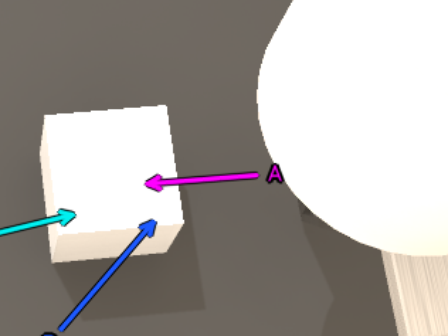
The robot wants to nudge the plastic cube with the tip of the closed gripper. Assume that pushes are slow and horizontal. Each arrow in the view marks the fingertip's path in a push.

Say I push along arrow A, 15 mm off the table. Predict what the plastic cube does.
It slides along with almost no turn.
